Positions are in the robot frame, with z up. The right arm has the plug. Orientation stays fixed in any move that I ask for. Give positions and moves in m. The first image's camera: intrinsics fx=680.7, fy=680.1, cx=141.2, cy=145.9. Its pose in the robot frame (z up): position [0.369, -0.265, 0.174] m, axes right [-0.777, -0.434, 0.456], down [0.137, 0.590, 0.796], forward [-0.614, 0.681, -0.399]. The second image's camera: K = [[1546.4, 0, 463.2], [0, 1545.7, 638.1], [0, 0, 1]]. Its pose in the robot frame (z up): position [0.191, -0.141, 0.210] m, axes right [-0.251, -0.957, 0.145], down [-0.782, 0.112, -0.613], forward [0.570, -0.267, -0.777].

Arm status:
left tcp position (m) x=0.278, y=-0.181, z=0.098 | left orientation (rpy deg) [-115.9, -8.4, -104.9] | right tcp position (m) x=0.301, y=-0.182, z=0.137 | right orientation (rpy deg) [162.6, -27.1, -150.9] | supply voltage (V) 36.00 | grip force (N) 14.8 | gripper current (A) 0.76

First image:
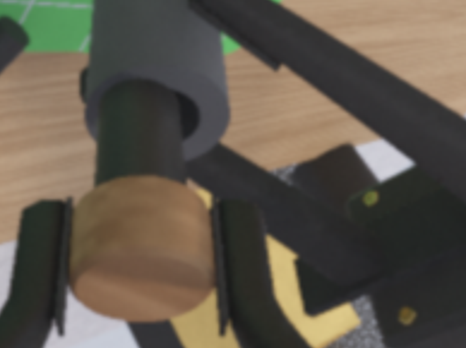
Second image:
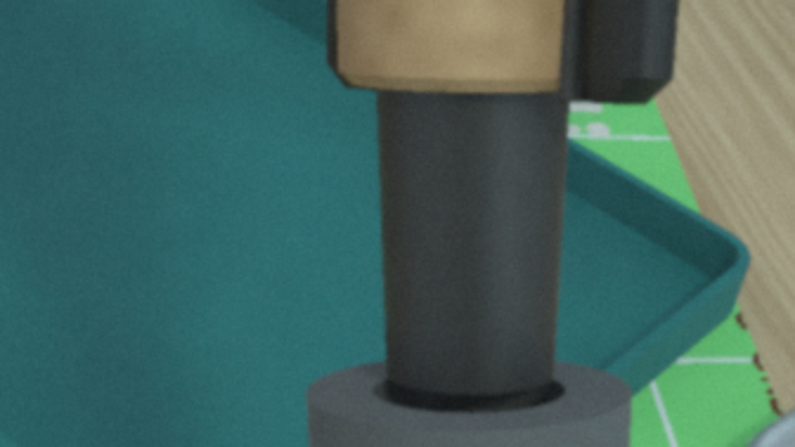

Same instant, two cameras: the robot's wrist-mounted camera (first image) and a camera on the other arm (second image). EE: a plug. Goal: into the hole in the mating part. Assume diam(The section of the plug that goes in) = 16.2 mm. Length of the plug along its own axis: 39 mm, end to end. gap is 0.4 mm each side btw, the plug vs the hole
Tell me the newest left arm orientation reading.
[-115.9, -8.4, -104.9]
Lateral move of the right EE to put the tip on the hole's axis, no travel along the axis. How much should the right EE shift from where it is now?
x=-0.004, y=0.002, z=0.002
